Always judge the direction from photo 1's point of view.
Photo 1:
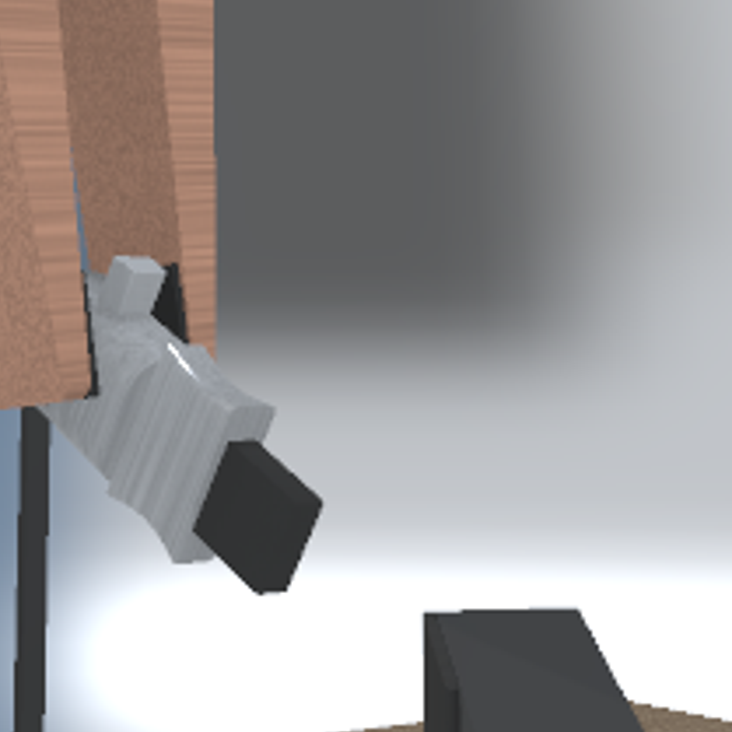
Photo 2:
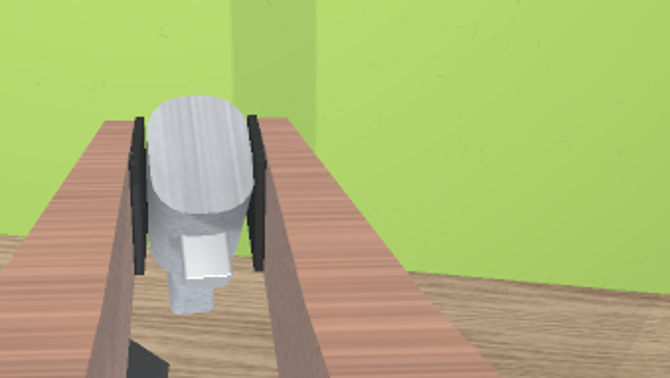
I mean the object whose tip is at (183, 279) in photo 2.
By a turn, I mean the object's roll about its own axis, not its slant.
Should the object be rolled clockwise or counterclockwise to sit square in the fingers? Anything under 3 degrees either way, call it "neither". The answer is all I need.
Counterclockwise
